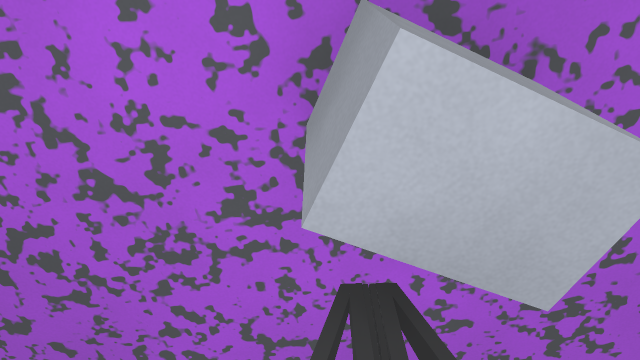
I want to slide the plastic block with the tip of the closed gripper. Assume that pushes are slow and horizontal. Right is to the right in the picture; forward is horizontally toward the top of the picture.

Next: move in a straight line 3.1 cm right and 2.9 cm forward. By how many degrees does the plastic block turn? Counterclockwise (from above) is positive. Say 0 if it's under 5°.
39

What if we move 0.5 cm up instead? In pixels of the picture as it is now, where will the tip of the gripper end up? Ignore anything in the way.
[371, 308]

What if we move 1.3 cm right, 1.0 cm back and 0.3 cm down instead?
[419, 312]

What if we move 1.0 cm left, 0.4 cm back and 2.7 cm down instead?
[318, 230]

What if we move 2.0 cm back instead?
[363, 352]
